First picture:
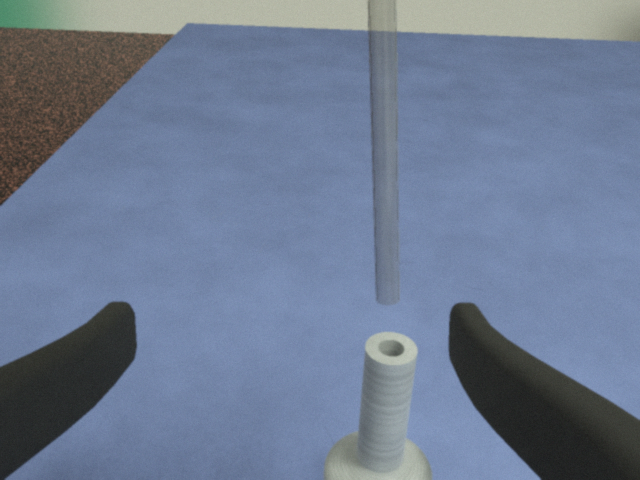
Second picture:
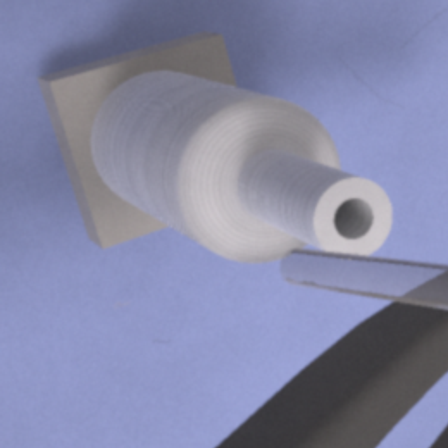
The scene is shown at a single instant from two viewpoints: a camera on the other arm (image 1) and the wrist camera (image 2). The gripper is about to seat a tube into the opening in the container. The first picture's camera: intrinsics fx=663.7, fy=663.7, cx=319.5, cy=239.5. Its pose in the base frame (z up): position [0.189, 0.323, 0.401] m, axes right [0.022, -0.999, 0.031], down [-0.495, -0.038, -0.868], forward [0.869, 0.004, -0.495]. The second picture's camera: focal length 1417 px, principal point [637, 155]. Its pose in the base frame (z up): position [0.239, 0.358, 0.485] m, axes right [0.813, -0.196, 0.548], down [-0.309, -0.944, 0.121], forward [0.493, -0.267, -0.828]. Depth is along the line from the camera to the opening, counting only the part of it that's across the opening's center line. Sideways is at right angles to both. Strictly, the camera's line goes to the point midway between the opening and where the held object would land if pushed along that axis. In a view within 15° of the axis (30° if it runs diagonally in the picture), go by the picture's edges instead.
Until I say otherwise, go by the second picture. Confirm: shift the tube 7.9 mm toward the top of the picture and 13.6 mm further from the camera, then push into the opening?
No. Tilt the tube's rear end 9° toward the bottom of the picture, pivoting on its tip. Then make that move, and push it straight in.
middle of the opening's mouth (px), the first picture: [391, 348]
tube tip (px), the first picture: [387, 299]
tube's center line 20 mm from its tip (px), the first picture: [385, 187]
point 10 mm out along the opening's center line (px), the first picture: [395, 308]
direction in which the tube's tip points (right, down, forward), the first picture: [0.06, 0.92, 0.38]
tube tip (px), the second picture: [297, 266]
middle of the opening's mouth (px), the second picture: [353, 218]
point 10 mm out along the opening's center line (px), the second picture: [384, 231]
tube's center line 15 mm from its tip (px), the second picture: [361, 275]
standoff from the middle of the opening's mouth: 22.6 mm
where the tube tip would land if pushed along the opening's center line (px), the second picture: [233, 232]
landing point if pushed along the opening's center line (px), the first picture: [377, 399]
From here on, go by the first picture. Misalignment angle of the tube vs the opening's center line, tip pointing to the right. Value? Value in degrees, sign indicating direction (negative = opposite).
6
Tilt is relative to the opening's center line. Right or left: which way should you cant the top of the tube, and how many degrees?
Right, 6 degrees
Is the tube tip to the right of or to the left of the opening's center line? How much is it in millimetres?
left, 1.6 mm
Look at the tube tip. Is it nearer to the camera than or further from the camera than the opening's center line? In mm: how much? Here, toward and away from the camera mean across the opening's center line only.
nearer, 15.6 mm
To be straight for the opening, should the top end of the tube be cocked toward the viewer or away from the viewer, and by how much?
Toward the viewer, 6°
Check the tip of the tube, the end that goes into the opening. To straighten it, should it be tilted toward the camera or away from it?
Away from it
